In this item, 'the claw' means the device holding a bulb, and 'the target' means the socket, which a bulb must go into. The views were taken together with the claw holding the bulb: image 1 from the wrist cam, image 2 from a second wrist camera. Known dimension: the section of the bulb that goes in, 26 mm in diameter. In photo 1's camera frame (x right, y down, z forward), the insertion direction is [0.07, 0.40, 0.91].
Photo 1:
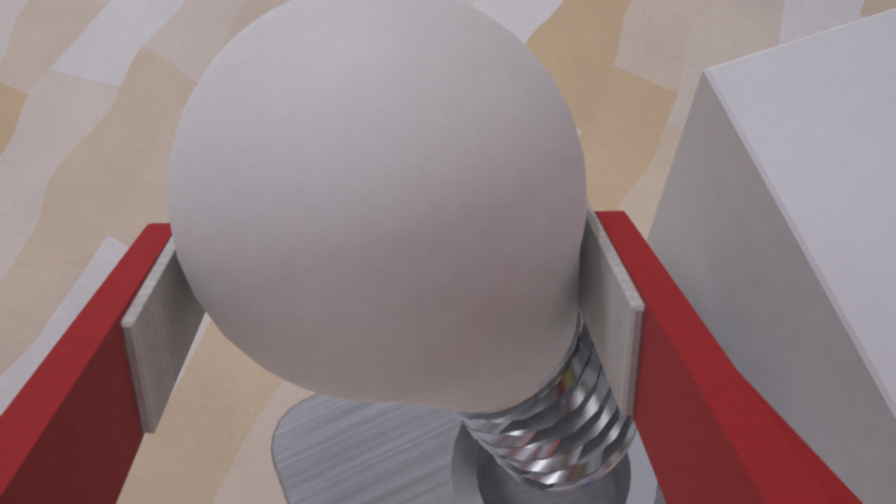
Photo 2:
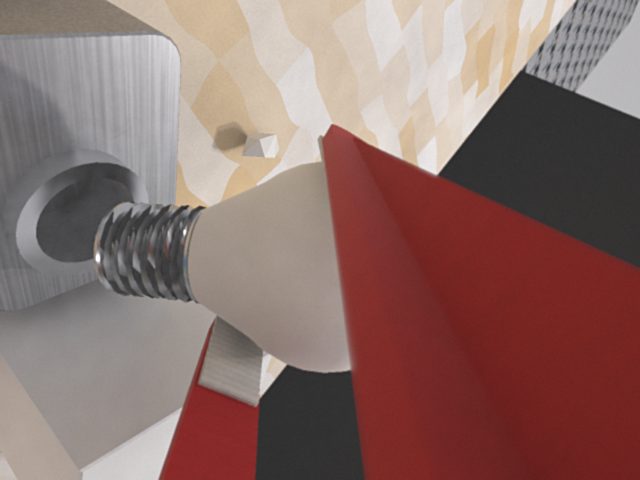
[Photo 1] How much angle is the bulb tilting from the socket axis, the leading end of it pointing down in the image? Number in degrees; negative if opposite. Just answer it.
19
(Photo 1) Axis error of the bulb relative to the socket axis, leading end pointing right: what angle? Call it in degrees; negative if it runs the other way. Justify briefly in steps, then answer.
Leading end at (570, 423)
50 mm back along its center line: (410, 231)
If it were straight, that would be at (594, 327)
The difference has a component of 181.5 px left
At about 8.22 px/mm, that's 181.5 / 8.22 = 22.1 mm
Its back end leans asin(22.1 / 50) = 26° that way, so its leading end points right
So: 26
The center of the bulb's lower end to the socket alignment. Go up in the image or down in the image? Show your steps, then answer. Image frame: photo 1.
Leading end at (570, 423), socket at (553, 469)
Gap along the axis ≈ 8.8 mm
Pushed straight in, it lands at (567, 434)
Its miss has a component of 34.0 px up in the image
Scale that way ≈ 5.81 px/mm
Offset = 34.0 / 5.81 = 5.9 mm
So: Down
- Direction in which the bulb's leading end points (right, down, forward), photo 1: [0.50, 0.62, 0.60]
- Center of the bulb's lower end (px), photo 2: (122, 247)
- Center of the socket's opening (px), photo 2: (89, 221)
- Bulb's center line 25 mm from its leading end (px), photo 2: (207, 255)
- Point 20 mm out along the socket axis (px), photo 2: (130, 262)
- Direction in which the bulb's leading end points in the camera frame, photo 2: [-0.98, -0.07, 0.19]
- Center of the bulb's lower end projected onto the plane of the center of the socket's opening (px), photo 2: (105, 230)
